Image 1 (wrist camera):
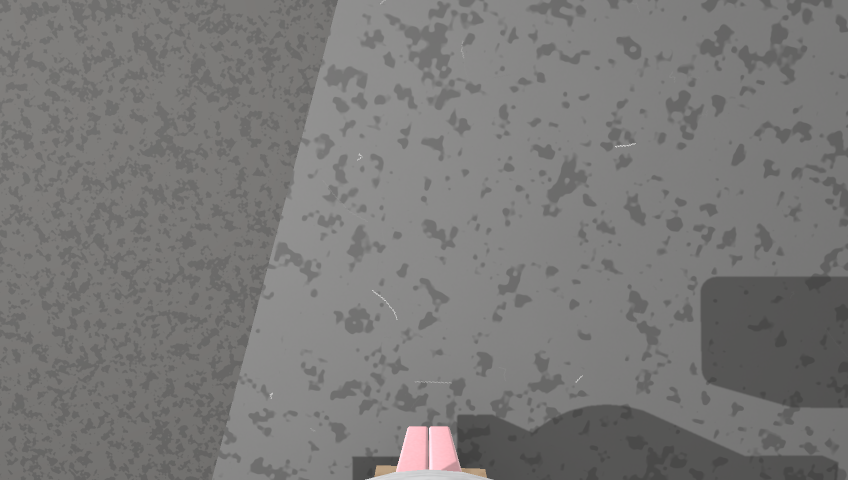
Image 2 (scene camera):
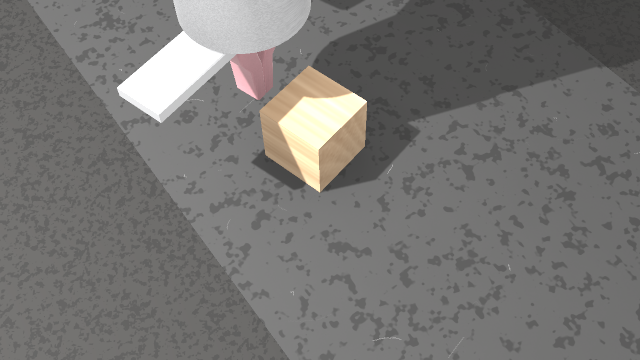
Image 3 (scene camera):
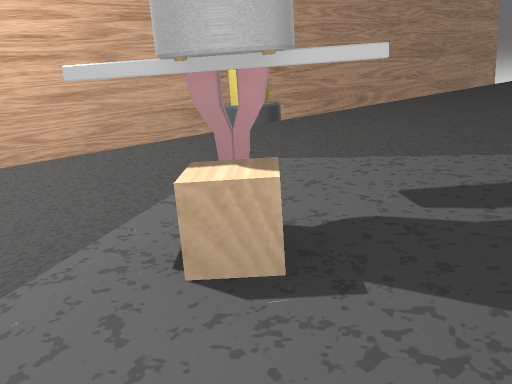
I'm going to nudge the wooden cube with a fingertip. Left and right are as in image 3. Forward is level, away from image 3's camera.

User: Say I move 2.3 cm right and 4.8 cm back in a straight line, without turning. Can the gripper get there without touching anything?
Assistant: No.
